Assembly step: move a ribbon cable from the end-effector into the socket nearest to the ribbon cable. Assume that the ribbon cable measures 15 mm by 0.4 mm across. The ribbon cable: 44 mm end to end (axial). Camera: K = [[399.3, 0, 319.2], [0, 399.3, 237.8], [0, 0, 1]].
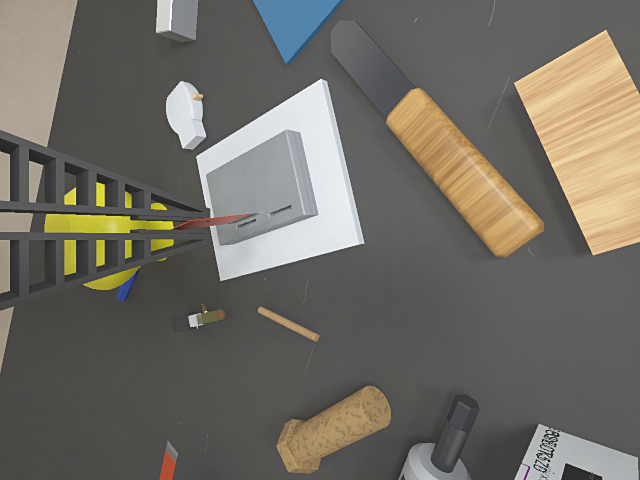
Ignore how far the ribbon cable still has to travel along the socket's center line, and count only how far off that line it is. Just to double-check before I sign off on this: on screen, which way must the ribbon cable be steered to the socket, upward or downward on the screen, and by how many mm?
Upward, 2.8 mm
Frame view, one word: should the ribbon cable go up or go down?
up
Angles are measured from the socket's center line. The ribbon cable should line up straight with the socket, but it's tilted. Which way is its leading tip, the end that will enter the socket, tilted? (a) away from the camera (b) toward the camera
a
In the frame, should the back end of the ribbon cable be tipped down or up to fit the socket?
up
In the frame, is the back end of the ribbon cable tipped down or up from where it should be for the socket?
down
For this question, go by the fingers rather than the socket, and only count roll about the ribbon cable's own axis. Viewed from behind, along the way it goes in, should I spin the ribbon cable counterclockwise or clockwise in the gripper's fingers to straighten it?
clockwise
